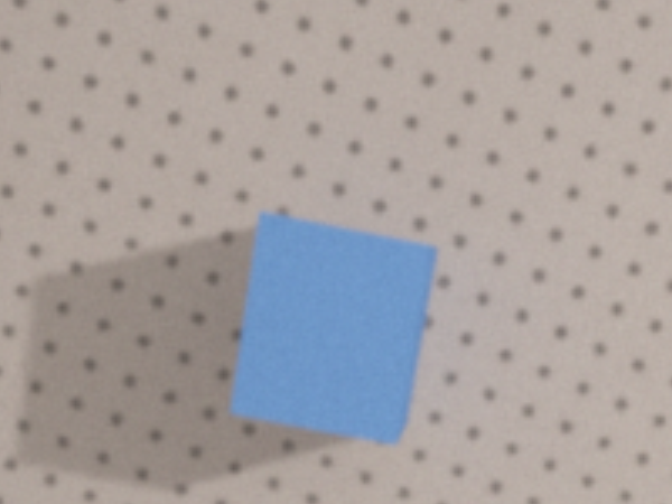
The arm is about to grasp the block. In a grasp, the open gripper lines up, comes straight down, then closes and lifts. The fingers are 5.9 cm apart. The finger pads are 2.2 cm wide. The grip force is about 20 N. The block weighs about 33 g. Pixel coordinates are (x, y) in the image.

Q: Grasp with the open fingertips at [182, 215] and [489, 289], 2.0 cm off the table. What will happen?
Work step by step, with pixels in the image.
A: Way in: clear.
The fingers overlap it by 1.2 cm from their tips.
Width at the pads: 3.1 cm
Once gripped, the pads press on it head-on.
Weight: about 33 g
Center of mass: [339, 326], 1.3 cm horizontally from the middle of where it's gripped
The pads can hold that.
Answer: It's held firmly, and lifts cleanly.
